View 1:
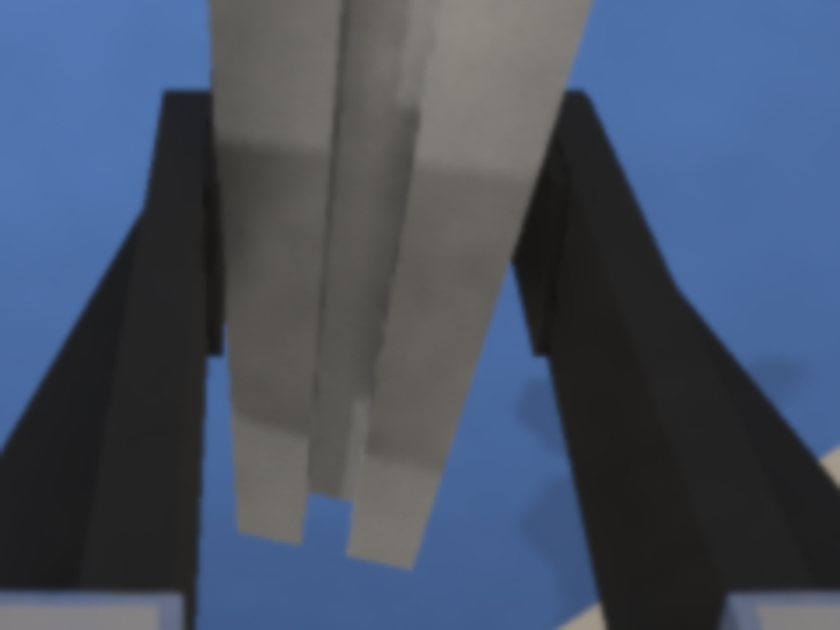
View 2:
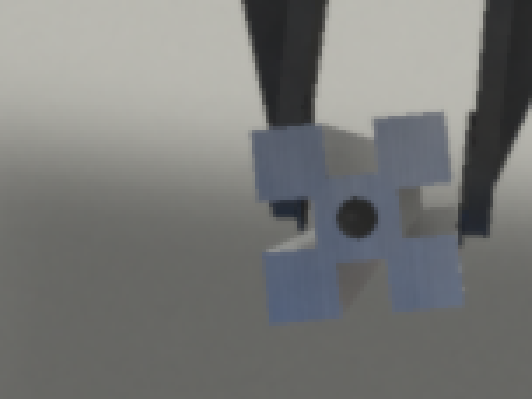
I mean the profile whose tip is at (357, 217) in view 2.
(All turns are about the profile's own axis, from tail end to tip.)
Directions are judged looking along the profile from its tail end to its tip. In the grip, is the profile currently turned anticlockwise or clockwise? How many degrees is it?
11 degrees clockwise

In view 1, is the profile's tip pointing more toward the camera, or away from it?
away
